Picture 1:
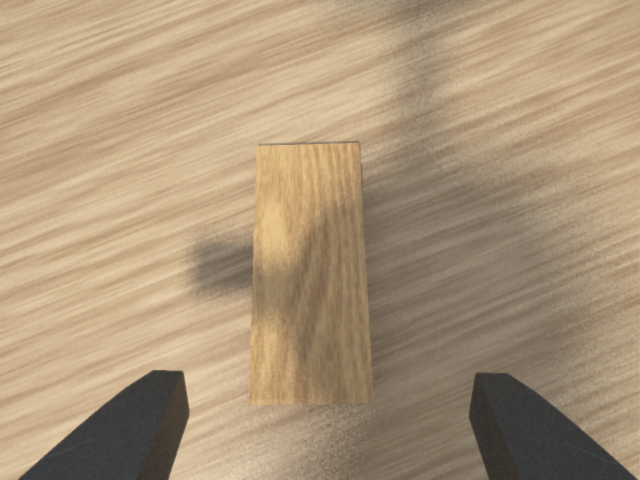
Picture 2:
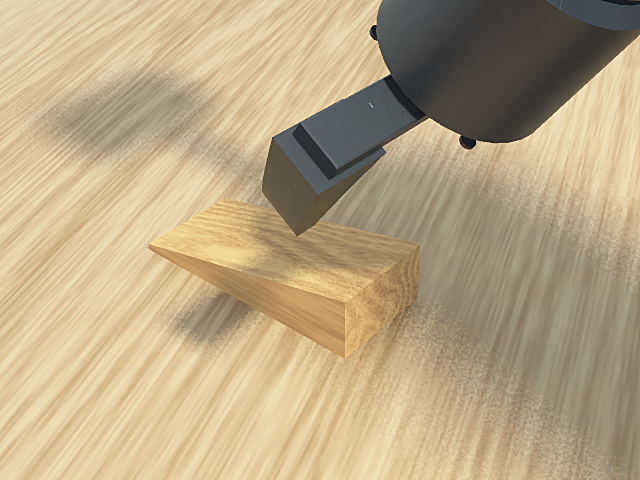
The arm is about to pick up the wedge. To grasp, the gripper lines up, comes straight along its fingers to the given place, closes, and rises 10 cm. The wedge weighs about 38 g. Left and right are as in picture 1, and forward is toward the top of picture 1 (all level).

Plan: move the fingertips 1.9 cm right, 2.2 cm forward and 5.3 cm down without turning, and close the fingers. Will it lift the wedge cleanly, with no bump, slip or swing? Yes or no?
No

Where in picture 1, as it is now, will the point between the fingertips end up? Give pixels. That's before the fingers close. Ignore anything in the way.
(377, 314)

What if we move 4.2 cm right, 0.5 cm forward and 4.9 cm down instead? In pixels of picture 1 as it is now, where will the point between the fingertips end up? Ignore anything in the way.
(442, 359)

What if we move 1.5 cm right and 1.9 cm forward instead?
(383, 322)
